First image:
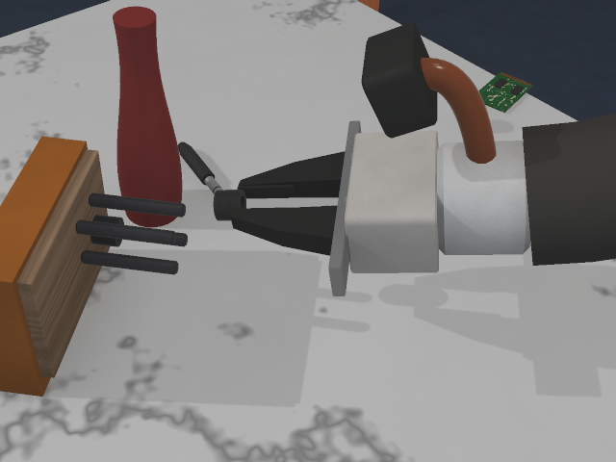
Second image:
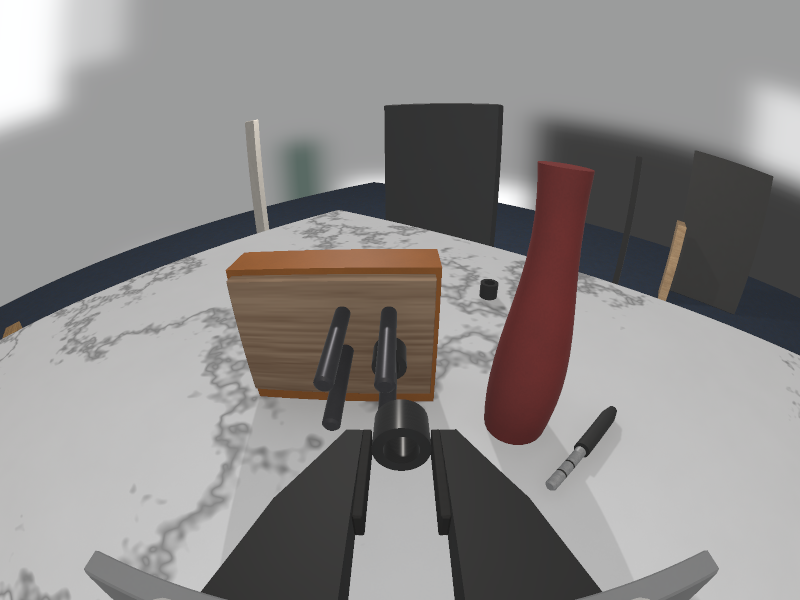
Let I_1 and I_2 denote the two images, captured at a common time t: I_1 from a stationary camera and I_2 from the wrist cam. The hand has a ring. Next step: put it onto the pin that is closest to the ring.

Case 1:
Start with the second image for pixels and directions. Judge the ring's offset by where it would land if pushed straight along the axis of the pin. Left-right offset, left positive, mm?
-5.6 mm
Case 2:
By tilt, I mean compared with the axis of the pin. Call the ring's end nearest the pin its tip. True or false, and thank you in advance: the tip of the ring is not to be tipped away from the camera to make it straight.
True
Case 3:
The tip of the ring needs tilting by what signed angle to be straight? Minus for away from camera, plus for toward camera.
+10.2°
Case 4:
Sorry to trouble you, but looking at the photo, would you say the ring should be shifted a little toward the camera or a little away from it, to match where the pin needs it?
away
